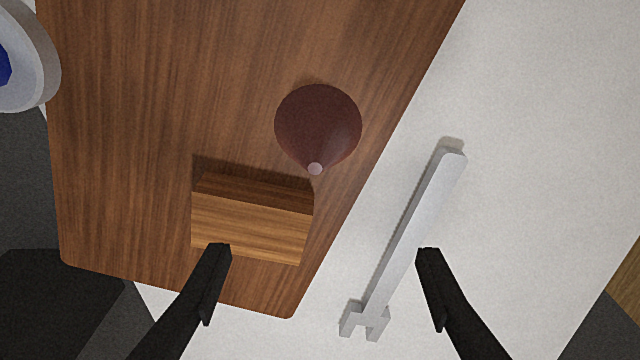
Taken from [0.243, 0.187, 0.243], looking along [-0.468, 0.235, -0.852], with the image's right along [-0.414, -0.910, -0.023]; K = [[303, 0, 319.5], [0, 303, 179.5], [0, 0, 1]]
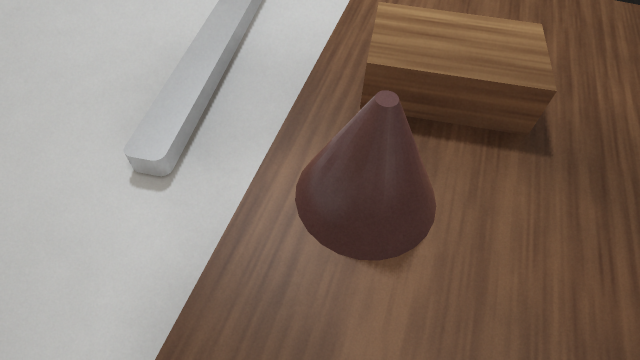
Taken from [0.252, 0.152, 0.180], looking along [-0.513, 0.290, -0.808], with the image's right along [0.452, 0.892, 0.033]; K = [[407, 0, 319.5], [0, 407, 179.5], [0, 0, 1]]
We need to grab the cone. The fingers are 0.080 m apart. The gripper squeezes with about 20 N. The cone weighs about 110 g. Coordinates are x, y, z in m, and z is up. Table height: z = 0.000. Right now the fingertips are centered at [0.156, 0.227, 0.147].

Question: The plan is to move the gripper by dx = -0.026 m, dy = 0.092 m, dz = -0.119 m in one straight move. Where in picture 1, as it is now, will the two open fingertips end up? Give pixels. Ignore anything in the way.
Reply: [196, 202] and [287, 204]

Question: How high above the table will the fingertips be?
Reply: 0.028 m

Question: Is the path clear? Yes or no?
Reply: No

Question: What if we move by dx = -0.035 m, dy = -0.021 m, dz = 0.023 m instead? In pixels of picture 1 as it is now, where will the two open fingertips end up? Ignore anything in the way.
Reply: [306, 333] and [504, 339]

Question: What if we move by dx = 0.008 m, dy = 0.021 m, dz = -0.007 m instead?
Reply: [186, 240] and [361, 244]
